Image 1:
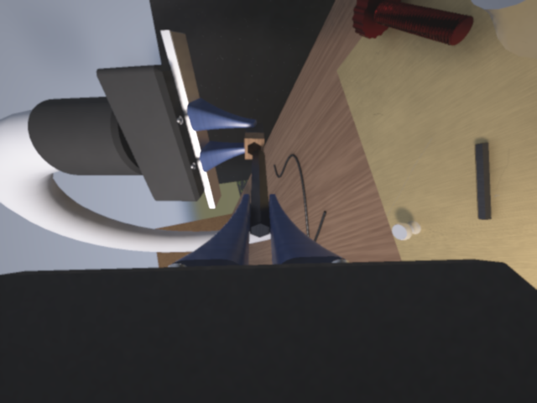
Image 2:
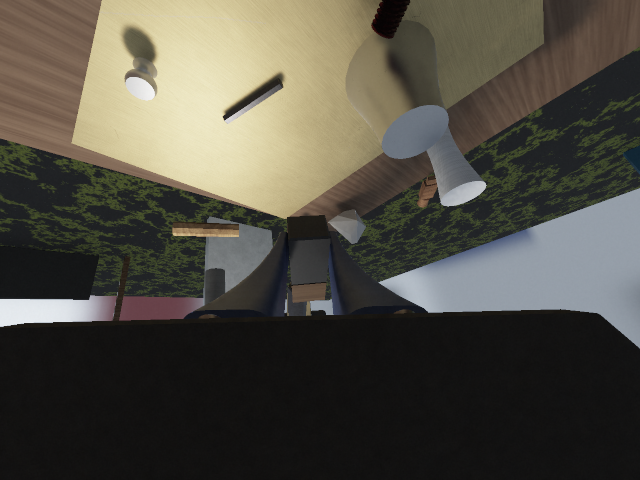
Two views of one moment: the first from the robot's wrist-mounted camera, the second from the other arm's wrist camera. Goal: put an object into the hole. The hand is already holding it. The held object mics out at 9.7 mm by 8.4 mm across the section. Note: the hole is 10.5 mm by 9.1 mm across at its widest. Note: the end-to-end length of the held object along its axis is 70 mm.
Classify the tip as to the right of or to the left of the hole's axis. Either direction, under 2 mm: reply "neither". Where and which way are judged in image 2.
Left
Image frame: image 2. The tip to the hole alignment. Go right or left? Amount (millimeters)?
Right, 4 mm
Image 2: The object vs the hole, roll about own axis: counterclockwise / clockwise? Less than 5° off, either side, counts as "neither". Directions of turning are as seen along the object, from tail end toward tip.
neither
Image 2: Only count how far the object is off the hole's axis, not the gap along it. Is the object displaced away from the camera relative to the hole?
Yes
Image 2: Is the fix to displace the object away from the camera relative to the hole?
No
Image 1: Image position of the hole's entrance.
(254, 149)
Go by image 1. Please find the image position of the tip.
(258, 155)
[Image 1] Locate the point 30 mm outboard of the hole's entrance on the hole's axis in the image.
(253, 170)
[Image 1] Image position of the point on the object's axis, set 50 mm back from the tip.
(259, 200)
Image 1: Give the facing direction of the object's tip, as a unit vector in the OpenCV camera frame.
[-0.05, -0.63, 0.78]
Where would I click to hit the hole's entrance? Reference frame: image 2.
(307, 289)
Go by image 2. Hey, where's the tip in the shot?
(298, 285)
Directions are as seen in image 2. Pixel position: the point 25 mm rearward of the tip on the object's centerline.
(297, 312)
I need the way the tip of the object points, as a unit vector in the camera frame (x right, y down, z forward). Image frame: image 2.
[0.08, -0.71, -0.70]
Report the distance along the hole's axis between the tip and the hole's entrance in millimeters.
0 mm
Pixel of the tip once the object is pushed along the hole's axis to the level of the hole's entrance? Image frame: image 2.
(298, 285)
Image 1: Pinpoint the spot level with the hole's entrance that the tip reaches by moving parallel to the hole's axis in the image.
(258, 155)
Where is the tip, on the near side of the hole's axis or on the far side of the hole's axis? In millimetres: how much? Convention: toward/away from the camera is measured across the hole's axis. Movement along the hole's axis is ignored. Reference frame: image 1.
Far side, 4 mm
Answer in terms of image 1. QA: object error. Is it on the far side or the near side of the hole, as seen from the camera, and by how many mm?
Far side, 4 mm
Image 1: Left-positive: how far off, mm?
-3 mm
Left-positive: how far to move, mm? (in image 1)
3 mm
